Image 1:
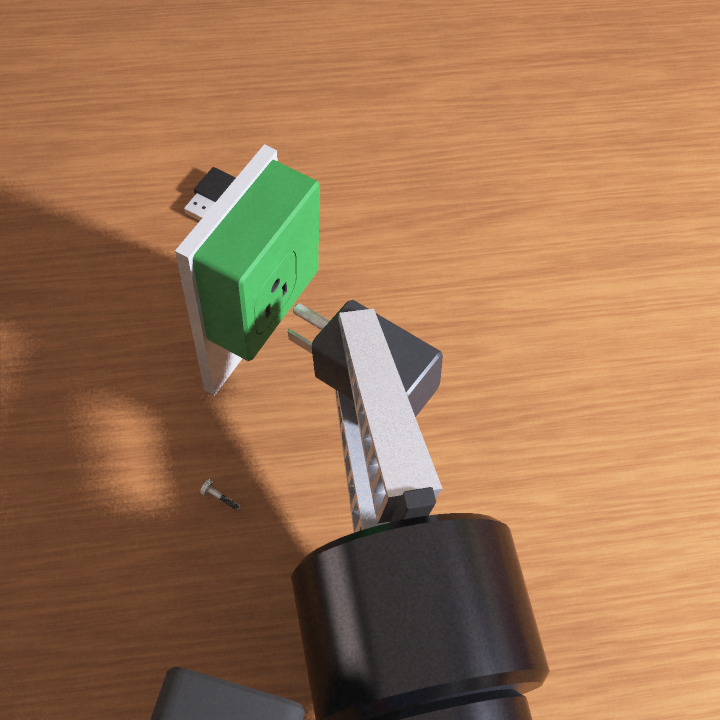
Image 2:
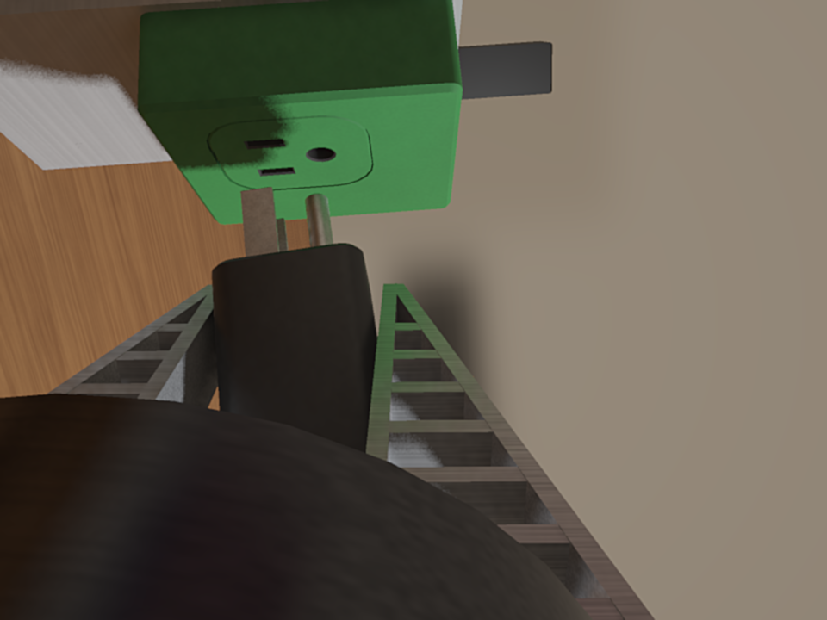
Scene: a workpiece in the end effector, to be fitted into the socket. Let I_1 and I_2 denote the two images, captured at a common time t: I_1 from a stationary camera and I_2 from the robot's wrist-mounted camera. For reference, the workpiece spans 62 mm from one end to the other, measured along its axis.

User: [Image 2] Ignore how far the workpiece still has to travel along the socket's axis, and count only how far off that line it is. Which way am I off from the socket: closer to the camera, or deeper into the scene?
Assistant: Closer to the camera.
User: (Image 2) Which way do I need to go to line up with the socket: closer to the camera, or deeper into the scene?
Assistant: Deeper into the scene.
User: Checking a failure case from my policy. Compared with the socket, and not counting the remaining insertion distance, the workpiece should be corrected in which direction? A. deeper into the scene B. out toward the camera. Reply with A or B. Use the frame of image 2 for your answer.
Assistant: A
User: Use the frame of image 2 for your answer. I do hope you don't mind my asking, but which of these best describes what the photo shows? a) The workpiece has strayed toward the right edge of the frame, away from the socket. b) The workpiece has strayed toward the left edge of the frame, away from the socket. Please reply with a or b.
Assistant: b
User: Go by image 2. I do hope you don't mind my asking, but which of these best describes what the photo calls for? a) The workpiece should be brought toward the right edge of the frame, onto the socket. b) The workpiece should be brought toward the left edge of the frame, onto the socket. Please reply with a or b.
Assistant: a
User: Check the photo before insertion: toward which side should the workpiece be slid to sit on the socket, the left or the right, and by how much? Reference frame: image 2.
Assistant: The right, 1.6 mm
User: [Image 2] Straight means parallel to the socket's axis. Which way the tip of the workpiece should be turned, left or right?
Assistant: It should be turned to the right.
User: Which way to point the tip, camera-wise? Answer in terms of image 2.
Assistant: Toward the camera.
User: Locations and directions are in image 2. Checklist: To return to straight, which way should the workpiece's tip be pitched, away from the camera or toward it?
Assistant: The tip should be pitched 7° toward the camera.
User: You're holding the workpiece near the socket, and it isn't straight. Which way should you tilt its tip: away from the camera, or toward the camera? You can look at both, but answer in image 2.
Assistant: toward
